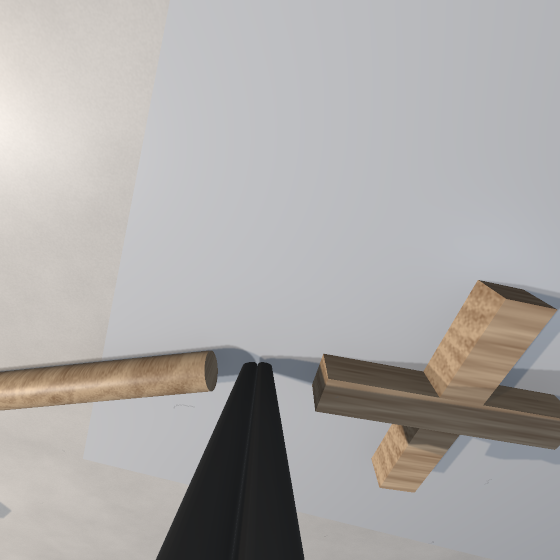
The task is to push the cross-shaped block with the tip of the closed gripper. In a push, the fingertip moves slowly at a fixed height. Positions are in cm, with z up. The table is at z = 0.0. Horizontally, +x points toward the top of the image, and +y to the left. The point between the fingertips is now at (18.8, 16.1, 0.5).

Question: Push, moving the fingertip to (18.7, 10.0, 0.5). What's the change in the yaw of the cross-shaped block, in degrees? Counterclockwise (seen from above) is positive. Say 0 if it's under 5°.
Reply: -10
